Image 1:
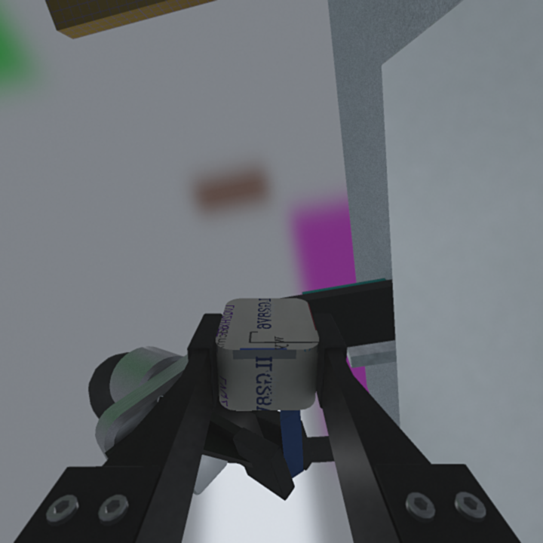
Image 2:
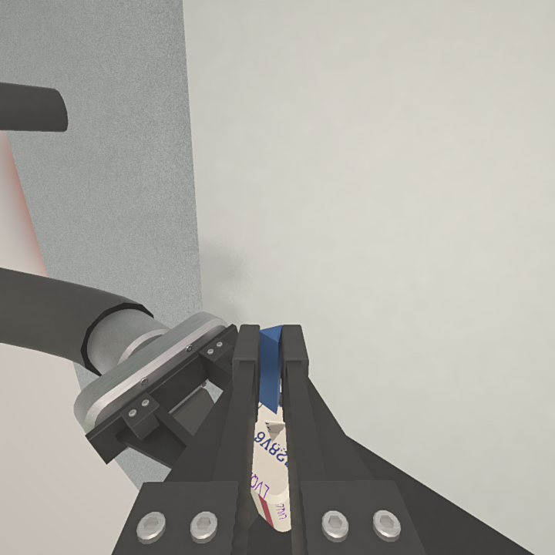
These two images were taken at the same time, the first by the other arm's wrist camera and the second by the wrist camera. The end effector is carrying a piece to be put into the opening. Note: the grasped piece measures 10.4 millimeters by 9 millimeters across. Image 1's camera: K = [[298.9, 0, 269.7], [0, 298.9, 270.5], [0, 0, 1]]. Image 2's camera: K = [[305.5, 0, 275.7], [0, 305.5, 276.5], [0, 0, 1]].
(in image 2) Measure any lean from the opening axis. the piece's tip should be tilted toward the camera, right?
yes
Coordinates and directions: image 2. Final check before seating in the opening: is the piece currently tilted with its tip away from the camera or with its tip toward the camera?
It is tilted with its tip 2° away from the camera.
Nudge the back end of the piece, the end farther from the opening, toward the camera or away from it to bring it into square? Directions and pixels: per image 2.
Away from it
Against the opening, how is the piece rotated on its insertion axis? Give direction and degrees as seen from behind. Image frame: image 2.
Anticlockwise 32°
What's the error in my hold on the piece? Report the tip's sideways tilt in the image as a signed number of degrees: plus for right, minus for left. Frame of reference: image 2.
-8°
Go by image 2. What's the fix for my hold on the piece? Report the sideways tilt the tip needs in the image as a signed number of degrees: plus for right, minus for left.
8°
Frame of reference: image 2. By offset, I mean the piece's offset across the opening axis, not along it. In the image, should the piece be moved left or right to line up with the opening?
Left
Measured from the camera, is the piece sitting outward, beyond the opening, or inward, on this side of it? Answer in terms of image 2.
Outward
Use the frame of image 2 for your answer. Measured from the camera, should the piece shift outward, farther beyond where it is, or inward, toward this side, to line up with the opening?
Inward
